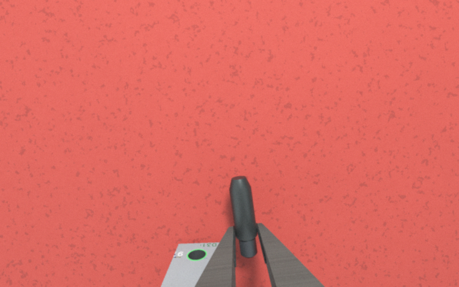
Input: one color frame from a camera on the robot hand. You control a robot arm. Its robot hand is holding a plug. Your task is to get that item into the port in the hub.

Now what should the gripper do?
Tilt the plug's rear end 6° right, pivoting on its tip. Shift the plug 36 mm left and 4 mm away from the camera. Then guide it straight in.
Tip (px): [249, 254]
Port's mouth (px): [196, 254]
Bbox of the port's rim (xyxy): [187, 249, 205, 260]
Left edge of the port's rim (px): [188, 255]
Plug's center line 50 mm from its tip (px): [239, 182]
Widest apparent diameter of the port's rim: 18 px
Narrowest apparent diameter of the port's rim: 10 px
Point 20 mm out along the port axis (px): [195, 226]
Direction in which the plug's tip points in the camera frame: [0.14, 0.99, 0.09]
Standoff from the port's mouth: 1 mm
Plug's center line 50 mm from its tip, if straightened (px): [247, 181]
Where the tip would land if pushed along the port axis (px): [249, 255]
